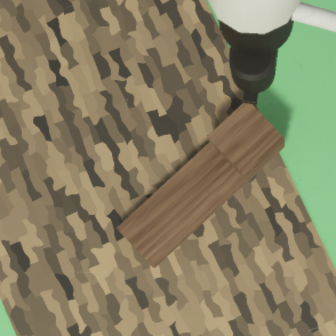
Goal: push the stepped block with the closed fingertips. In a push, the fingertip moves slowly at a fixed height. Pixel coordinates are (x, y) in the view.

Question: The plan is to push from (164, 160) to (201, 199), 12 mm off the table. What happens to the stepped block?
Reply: It slides, and turns counterclockwise by about 30° (seen from above).
